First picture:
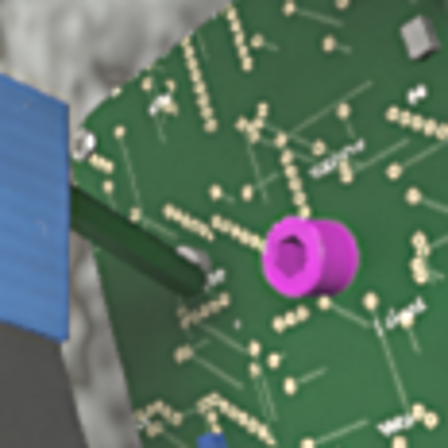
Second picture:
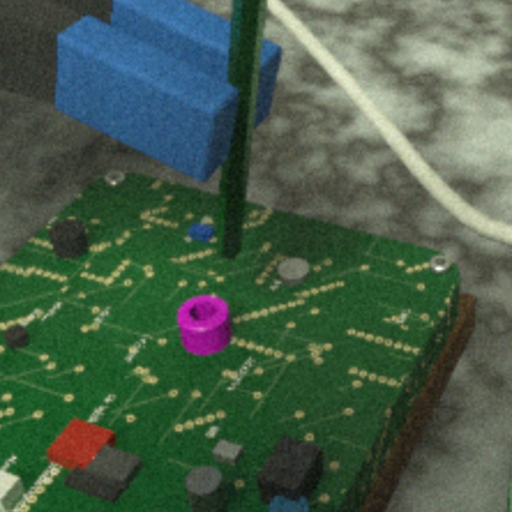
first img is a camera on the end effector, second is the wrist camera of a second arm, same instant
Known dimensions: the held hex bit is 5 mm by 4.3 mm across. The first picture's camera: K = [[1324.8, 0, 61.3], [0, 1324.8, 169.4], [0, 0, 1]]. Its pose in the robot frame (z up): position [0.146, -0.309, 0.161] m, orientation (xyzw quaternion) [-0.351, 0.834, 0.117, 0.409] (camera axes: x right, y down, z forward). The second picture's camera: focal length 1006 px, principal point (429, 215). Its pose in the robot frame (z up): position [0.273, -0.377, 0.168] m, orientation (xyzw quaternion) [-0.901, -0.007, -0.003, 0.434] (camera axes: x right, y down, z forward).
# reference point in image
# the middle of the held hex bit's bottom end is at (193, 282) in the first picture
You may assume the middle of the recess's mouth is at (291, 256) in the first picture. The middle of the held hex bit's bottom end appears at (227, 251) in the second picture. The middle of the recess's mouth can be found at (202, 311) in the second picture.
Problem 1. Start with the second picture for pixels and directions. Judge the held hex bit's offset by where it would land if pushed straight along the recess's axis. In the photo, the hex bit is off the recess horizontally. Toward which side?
The right side
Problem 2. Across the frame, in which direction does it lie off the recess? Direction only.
right
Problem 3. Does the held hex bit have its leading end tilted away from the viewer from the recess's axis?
Yes
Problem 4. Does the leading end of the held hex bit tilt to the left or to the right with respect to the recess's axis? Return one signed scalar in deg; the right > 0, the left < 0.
-6.6
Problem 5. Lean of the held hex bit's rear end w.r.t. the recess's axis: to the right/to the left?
Right
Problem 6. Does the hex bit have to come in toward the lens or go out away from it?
in
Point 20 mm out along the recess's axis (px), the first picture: (179, 247)
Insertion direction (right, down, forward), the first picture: [0.76, 0.09, 0.64]
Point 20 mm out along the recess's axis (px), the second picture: (188, 233)
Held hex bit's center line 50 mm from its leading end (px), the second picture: (242, 85)
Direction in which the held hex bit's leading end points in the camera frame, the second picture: [-0.21, 0.56, 0.80]
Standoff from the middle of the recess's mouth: 7.4 mm
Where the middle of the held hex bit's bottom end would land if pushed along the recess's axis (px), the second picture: (231, 278)
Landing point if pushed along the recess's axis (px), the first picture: (232, 285)
